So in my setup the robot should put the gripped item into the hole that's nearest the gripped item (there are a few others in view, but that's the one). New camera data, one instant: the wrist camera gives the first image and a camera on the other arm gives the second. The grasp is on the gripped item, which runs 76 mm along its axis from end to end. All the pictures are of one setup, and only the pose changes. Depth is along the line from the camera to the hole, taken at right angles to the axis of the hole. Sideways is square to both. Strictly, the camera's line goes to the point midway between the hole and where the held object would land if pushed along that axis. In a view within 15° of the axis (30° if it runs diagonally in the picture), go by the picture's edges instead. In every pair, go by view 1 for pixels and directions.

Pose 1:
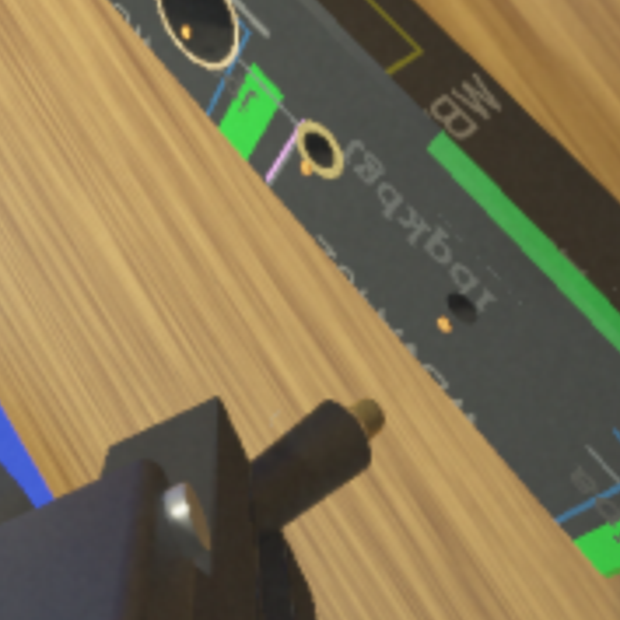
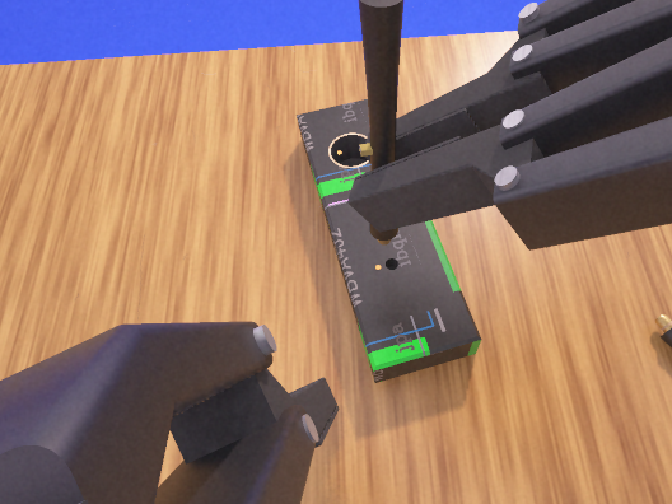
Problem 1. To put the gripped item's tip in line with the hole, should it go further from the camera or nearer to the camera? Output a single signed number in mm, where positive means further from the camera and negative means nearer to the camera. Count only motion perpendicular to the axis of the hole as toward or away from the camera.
-3.1
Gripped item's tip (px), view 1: x=374, y=411
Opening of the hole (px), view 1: x=462, y=308

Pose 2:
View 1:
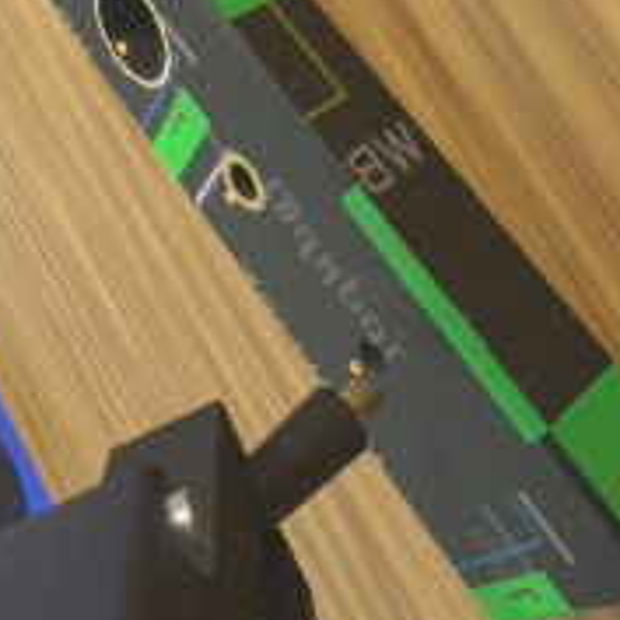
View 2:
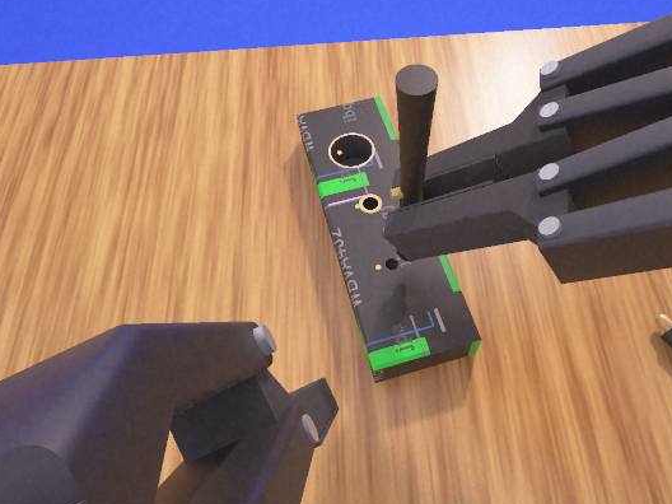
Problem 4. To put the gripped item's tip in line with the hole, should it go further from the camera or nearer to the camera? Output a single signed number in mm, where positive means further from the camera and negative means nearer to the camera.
5.4
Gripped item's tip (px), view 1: x=370, y=390
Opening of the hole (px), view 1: x=371, y=355

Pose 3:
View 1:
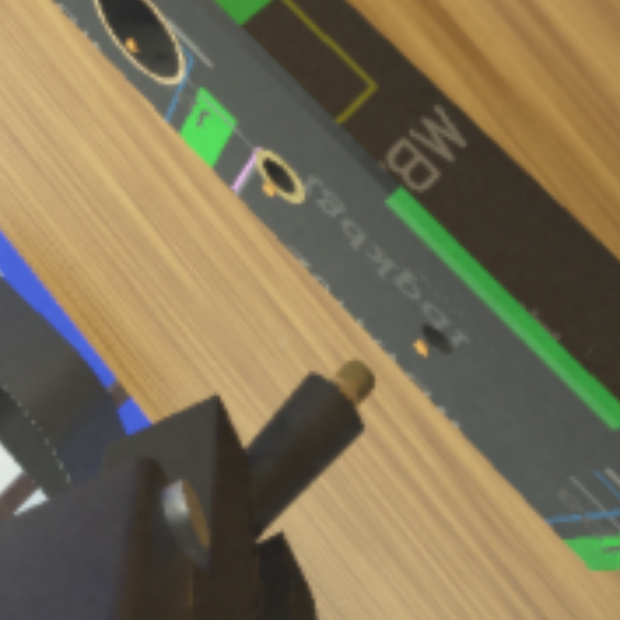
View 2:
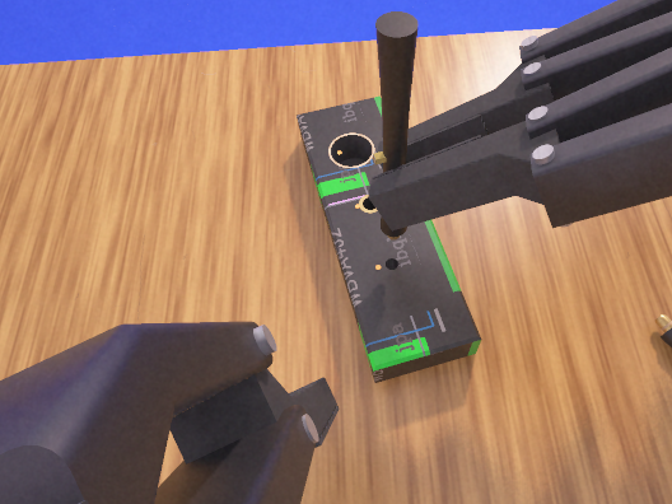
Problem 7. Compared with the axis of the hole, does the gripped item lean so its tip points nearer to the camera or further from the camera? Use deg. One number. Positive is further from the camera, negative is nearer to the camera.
2
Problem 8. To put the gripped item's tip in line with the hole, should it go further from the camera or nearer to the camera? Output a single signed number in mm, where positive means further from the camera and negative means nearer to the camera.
2.6
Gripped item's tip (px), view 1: x=364, y=370
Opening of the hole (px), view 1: x=437, y=339

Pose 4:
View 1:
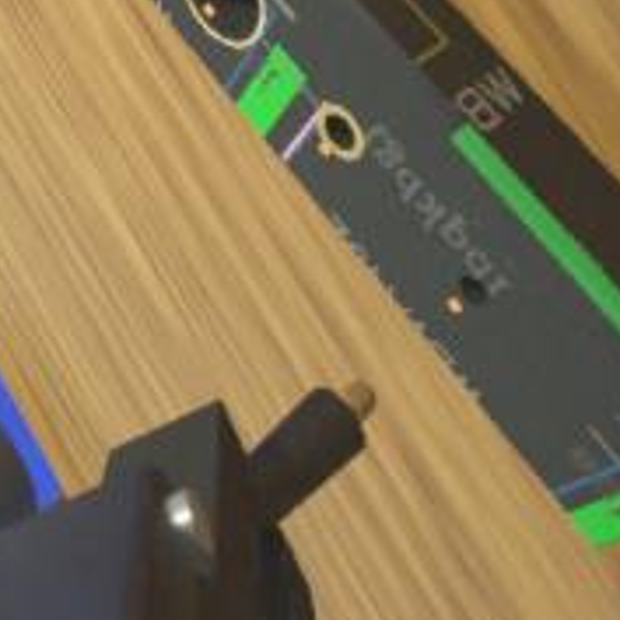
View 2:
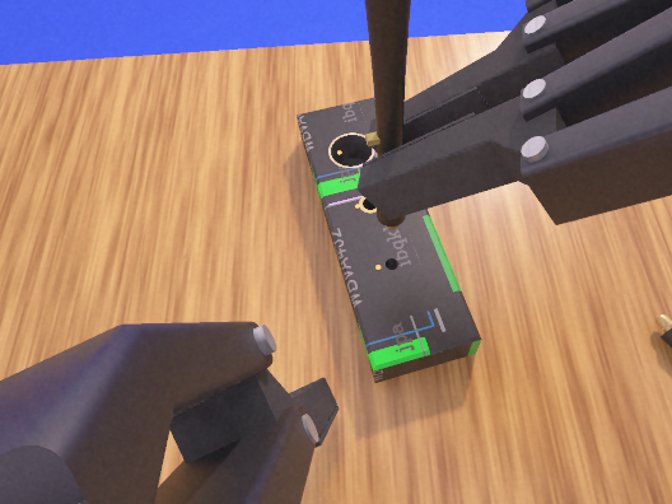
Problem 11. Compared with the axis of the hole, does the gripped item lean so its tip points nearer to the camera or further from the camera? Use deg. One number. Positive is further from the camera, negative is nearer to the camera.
0
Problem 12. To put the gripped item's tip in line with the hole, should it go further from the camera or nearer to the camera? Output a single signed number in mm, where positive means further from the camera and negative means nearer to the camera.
0.0
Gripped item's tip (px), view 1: x=366, y=392
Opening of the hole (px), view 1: x=474, y=291

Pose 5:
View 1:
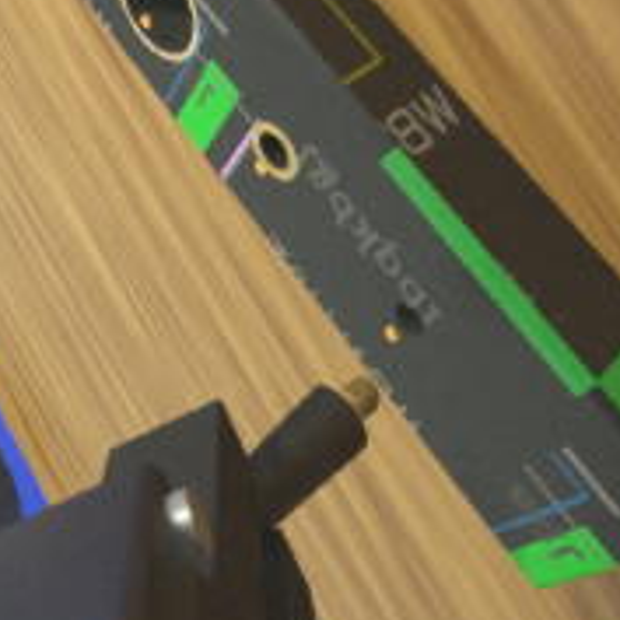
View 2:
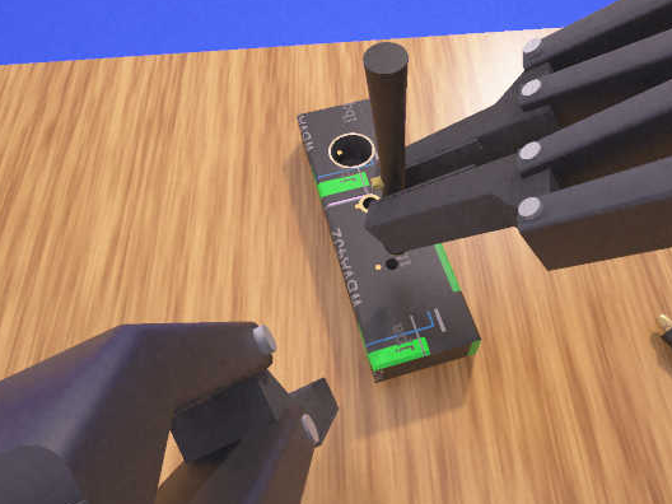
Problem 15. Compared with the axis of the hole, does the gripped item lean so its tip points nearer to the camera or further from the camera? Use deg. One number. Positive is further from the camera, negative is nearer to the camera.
-2
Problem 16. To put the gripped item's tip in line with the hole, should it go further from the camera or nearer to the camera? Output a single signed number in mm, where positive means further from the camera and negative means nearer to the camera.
1.1
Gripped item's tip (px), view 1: x=369, y=389
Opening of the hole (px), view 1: x=409, y=320

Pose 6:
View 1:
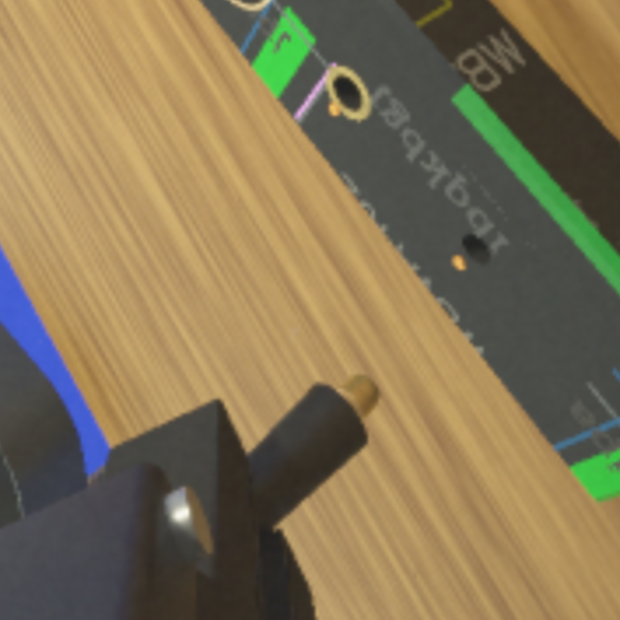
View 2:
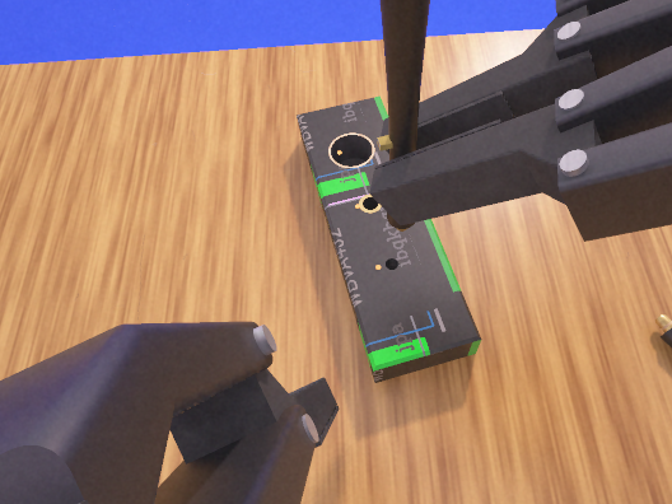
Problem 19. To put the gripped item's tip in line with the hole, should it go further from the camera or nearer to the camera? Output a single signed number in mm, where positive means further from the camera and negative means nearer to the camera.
2.0
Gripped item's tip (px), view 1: x=369, y=386
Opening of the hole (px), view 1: x=476, y=249
